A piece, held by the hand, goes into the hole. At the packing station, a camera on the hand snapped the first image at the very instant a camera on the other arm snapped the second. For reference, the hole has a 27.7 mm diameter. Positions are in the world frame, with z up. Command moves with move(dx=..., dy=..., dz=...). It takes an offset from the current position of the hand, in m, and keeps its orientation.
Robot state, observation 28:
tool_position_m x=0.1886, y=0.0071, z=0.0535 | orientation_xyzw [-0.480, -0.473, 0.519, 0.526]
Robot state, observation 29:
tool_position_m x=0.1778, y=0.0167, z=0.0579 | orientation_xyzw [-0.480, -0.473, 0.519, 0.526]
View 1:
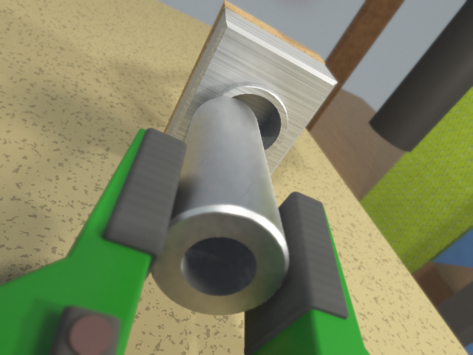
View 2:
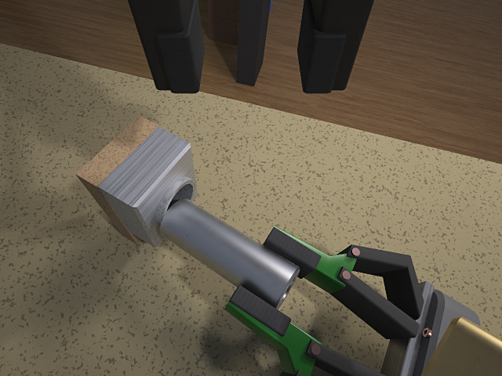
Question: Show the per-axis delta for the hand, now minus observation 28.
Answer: x=-0.0108, y=0.0096, z=0.0044

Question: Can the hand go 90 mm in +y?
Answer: move(dx=0.0000, dy=0.0900, dz=0.0000)
